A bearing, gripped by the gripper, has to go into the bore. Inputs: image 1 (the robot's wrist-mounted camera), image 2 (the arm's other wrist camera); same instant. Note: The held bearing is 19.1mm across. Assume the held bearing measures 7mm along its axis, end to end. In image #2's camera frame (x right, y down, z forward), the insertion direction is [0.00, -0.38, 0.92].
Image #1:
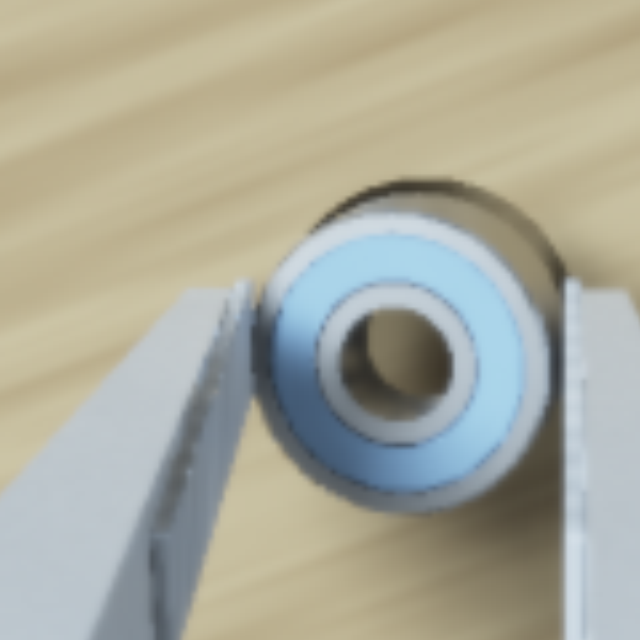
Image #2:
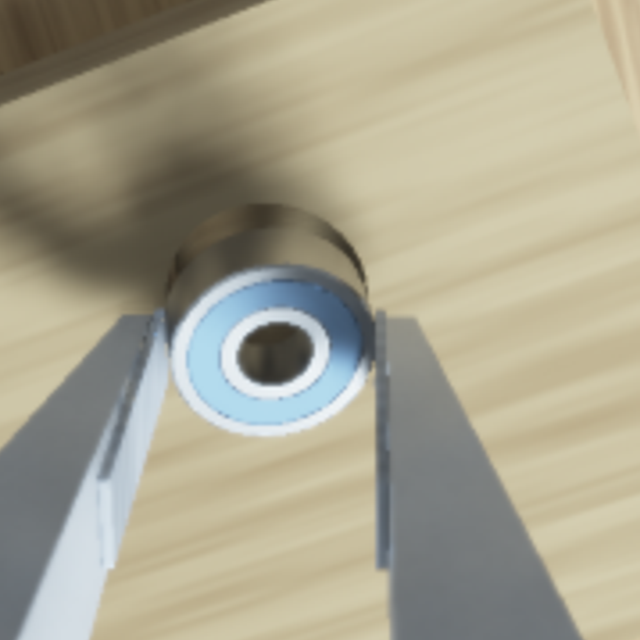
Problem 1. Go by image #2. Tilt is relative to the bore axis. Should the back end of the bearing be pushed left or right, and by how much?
Left, 12°

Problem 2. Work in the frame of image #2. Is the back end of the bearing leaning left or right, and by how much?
Right, 12°

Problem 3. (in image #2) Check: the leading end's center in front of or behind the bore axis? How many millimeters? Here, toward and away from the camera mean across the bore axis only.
0.0 mm

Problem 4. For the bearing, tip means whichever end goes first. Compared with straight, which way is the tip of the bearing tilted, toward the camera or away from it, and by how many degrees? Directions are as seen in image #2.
Toward the camera, 5°

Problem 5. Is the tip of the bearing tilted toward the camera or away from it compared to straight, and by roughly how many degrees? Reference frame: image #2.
Toward the camera, 5°
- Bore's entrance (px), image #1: (427, 321)
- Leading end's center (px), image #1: (422, 341)
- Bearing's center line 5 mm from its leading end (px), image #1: (402, 358)
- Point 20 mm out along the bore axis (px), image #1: (408, 432)
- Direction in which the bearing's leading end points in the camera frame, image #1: [0.19, -0.09, 0.98]
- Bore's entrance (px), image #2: (267, 295)
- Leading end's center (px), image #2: (266, 314)
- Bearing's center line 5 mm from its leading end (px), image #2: (273, 344)
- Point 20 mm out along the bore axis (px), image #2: (252, 403)
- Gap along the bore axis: 3.9 mm
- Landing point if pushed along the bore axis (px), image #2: (268, 294)
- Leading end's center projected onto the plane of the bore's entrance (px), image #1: (425, 321)
